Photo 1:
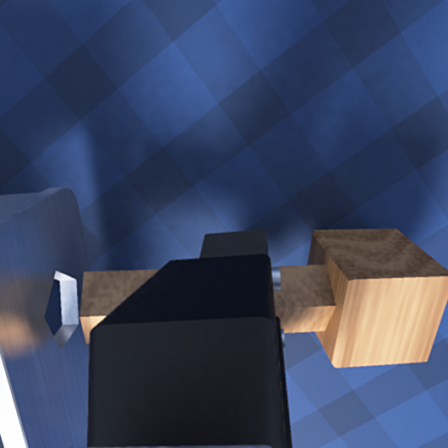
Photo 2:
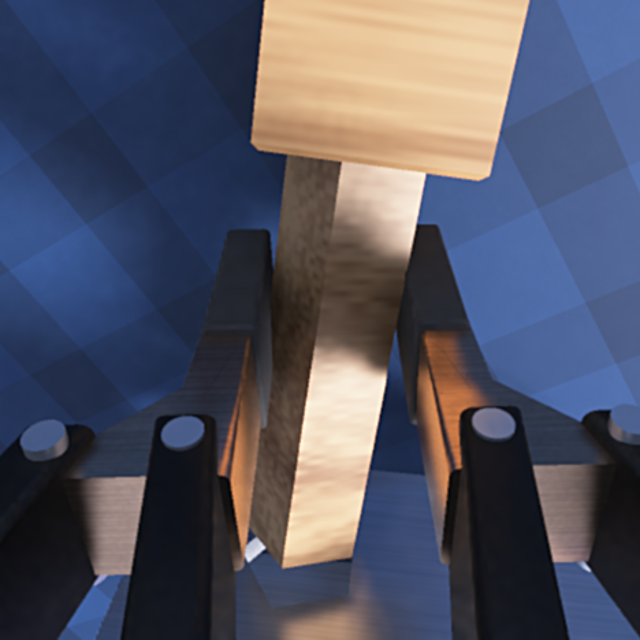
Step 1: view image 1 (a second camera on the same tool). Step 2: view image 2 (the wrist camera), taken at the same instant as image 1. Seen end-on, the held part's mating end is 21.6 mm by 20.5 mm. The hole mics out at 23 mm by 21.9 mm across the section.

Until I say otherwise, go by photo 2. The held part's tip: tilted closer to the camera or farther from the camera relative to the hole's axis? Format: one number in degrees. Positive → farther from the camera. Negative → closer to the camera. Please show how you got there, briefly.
Tip at (302, 526)
50 mm back along its center line: (340, 287)
If it were straight, that would be at (300, 307)
The difference has a component of 25.0 px farther from the camera
At about 3.27 px/mm, that's 25.0 / 3.27 = 7.6 mm
Its rear end leans asin(7.6 / 50) = 9° that way, so its tip points closer to the camera
=> -9
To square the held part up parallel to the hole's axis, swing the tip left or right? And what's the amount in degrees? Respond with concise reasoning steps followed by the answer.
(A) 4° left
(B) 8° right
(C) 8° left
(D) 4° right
Tip at (302, 526)
50 mm back along its center line: (340, 287)
If it were straight, that would be at (300, 307)
The difference has a component of 41.7 px right
At about 6.21 px/mm, that's 41.7 / 6.21 = 6.7 mm
Its rear end leans asin(6.7 / 50) = 8° that way, so its tip points left
=> B
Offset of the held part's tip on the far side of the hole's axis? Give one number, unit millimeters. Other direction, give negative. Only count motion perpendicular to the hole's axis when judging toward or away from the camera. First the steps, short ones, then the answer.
Photo 2: tip at (302, 526), hole at (302, 555)
Photo 1: tip at (87, 304), hole at (64, 308)
Let g be the gap along the axis, d the offset away from photo 2's camera, and s the offset to the right in photo 2
s ≈ 0.2 mm
In photo 2 it looks 5.1 mm out along the axis: 0.6 g + 0.8 d = 5.1
In photo 1 it looks 6.5 mm out along the axis: 0.91 g + 0.33 d + 0.25 s = 6.5
Solving: g = 6.6 mm, d = 1.5 mm
=> 1.5
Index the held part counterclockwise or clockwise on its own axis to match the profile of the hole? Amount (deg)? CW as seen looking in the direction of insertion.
clockwise, 7°
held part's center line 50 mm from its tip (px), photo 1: (250, 297)
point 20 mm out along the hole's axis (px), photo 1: (130, 304)
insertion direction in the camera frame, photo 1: [-1.00, 0.06, 0.06]
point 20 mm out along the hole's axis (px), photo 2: (301, 482)
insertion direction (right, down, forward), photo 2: [-0.02, 0.87, 0.49]
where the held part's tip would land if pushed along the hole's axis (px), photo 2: (303, 549)
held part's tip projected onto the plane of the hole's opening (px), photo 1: (66, 305)
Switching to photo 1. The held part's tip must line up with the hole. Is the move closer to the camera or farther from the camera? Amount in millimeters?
closer, 1.3 mm
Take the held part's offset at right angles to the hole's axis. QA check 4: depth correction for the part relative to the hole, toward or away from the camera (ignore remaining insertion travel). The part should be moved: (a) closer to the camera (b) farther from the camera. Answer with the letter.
a
